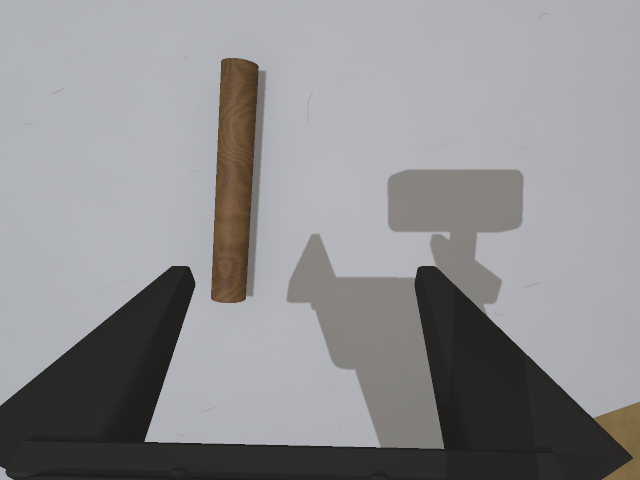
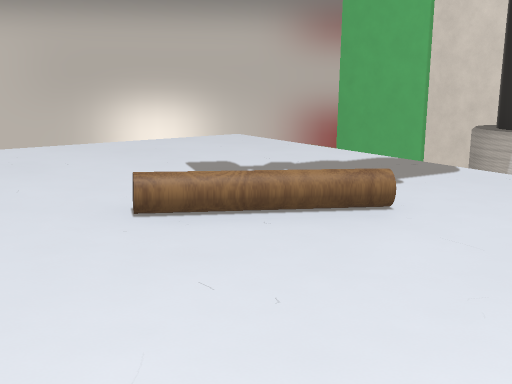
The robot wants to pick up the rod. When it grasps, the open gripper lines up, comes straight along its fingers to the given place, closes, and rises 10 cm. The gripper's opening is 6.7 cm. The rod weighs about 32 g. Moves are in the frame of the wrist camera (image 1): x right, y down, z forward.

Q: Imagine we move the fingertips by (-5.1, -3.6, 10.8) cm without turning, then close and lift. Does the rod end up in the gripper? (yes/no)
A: no

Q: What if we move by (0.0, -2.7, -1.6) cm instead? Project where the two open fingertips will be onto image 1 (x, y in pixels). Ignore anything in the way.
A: (171, 177) and (432, 174)

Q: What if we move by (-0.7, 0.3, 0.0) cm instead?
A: (168, 284) and (390, 285)

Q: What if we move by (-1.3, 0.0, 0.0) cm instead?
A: (149, 274) and (371, 275)
